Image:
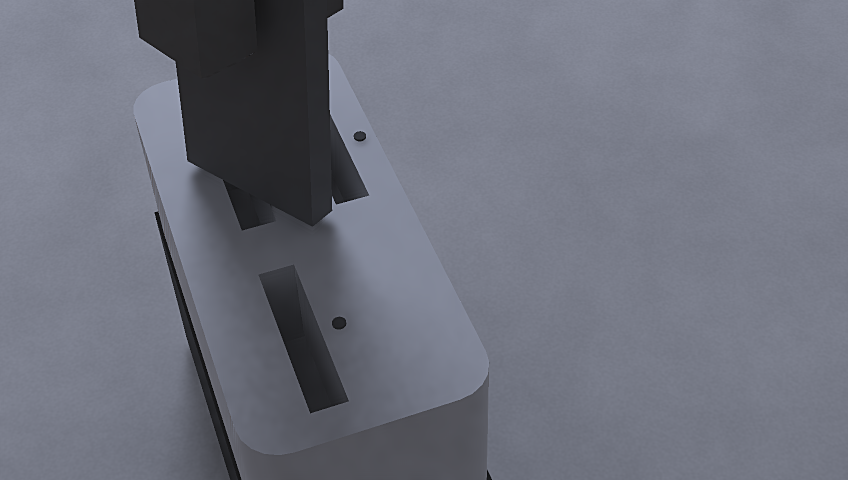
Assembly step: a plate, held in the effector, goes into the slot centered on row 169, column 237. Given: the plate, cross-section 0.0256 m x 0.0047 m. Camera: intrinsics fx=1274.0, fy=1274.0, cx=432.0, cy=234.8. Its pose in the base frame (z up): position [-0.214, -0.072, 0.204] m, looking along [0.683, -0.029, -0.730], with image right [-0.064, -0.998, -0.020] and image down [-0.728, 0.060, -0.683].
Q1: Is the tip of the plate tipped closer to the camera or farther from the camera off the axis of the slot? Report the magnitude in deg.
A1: Closer, 5°

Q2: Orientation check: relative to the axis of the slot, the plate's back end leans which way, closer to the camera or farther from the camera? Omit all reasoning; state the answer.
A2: Farther

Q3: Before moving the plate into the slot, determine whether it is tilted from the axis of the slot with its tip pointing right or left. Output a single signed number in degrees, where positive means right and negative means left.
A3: -4

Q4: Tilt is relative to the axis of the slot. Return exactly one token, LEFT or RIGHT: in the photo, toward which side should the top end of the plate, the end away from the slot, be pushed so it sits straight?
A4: LEFT

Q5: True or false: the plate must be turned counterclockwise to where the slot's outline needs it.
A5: False

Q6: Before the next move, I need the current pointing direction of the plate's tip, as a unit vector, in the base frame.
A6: [-0.09, 0.06, -0.99]

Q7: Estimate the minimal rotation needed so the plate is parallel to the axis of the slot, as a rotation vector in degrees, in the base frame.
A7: [-3, -5, 0]

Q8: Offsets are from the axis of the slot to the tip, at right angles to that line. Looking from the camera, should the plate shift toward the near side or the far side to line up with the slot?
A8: Far side

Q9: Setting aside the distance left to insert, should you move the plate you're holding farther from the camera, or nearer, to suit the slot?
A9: Farther

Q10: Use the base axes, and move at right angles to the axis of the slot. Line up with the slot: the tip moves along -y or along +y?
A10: +y

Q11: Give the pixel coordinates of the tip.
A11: (258, 186)

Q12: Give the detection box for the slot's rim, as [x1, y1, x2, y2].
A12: [201, 113, 276, 230]

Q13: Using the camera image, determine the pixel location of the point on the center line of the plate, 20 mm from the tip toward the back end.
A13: (250, 78)

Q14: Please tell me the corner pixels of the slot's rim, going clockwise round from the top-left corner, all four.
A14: (201, 121), (233, 113), (276, 221), (241, 230)

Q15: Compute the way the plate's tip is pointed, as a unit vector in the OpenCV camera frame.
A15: [-0.03, 0.75, 0.66]

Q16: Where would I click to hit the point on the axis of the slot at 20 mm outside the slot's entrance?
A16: (219, 71)

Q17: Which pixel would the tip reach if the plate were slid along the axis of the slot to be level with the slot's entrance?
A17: (259, 191)

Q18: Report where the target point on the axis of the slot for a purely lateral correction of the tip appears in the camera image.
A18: (236, 164)

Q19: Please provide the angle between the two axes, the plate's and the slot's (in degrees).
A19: 6°
